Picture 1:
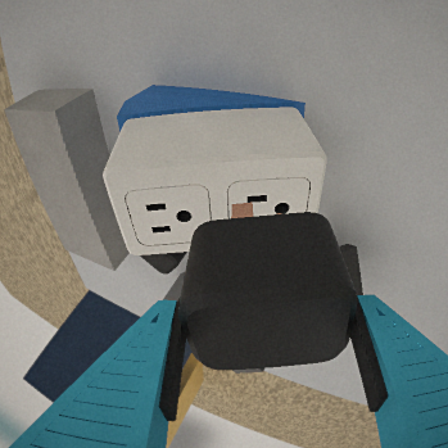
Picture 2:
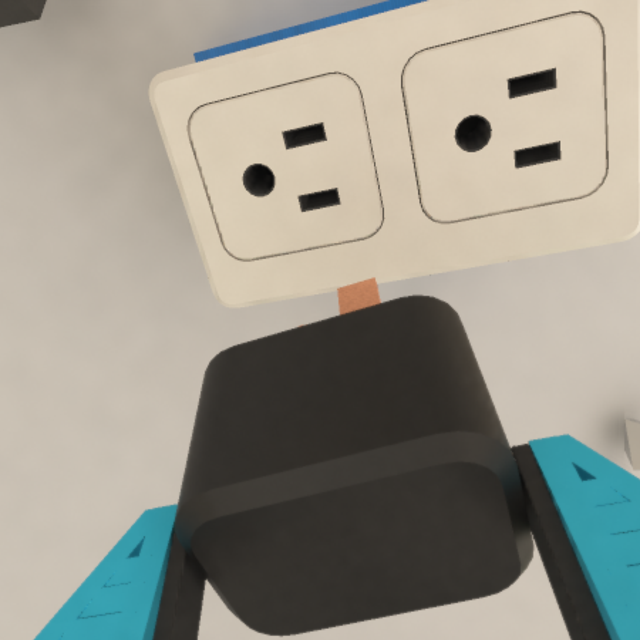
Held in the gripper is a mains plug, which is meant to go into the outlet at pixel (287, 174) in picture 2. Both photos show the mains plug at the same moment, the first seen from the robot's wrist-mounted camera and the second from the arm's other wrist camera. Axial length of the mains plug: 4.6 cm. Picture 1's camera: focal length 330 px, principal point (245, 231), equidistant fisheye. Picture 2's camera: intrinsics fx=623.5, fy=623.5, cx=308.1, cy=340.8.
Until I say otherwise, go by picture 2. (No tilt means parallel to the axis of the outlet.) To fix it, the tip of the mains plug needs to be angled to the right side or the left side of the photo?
It needs to be angled to the right side.

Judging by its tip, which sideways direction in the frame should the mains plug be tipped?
Right

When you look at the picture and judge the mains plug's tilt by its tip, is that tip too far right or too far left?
The tip is too far left.

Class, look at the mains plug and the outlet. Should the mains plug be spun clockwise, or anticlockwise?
clockwise

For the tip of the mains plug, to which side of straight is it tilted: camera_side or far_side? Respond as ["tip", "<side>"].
["tip", "camera_side"]

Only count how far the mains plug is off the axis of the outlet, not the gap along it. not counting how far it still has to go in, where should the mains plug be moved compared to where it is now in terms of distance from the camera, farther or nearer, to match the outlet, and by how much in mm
nearer, 12.9 mm

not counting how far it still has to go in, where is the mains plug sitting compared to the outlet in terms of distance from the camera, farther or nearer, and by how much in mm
farther, 12.9 mm

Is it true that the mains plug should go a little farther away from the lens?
No

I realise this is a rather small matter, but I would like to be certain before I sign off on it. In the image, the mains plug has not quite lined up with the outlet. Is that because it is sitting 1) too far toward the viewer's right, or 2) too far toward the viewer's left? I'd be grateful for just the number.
1

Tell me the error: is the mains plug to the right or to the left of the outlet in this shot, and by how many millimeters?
To the right, 18.5 millimeters
